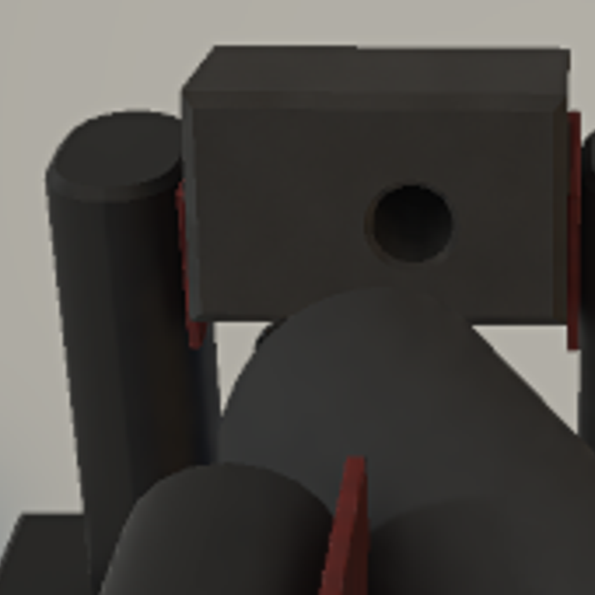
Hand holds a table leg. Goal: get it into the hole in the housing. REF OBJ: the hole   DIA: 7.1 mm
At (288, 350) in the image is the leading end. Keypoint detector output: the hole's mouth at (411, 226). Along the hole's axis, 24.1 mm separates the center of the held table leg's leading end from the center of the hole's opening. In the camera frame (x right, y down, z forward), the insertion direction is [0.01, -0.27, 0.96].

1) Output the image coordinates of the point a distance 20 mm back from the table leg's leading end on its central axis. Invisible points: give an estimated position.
(381, 447)
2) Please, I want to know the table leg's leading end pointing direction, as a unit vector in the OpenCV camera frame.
[-0.43, -0.25, 0.87]
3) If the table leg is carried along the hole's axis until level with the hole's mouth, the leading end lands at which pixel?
(326, 250)
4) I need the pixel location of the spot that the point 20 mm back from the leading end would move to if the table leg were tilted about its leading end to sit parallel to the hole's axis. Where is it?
(247, 459)
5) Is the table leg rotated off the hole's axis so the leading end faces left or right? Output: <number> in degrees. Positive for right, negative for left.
-25
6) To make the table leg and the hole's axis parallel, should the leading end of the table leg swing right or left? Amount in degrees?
25° right
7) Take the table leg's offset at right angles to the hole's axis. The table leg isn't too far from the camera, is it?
Yes, it is.
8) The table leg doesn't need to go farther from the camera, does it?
No, it doesn't.
